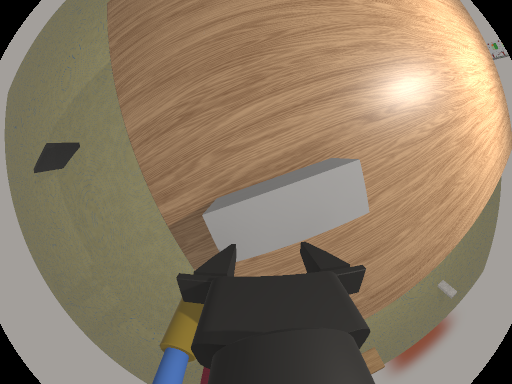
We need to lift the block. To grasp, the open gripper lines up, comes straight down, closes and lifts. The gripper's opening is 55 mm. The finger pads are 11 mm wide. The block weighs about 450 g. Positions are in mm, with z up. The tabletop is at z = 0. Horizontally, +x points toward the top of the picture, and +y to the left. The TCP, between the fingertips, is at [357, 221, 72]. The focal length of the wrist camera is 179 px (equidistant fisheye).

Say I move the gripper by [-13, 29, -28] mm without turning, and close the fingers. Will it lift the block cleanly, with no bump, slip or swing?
No

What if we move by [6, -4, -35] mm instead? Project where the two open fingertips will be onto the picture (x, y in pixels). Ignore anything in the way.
[243, 227] and [296, 225]

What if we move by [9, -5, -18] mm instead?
[242, 231] and [301, 229]

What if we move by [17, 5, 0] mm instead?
[230, 231] and [296, 229]

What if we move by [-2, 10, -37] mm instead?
[230, 233] and [282, 232]
